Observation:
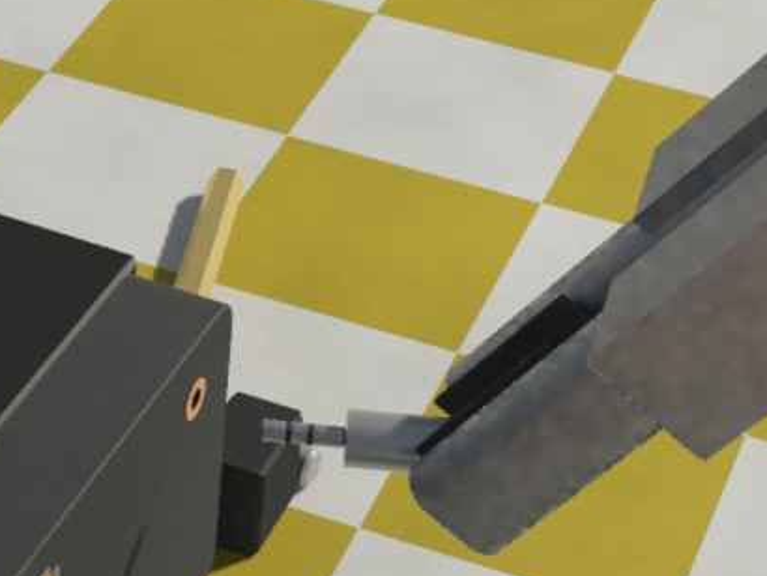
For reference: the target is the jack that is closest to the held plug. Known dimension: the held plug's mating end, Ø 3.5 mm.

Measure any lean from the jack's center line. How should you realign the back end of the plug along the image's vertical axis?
Tilt it down

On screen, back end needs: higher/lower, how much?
Lower, 13°

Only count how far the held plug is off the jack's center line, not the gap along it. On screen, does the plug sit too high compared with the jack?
No

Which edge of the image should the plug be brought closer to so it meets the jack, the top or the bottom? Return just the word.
top

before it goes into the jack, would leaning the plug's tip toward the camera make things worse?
yes

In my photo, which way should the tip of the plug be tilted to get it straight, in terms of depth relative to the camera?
Away from the camera

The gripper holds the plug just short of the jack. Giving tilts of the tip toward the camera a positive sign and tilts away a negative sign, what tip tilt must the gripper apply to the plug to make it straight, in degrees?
-16°
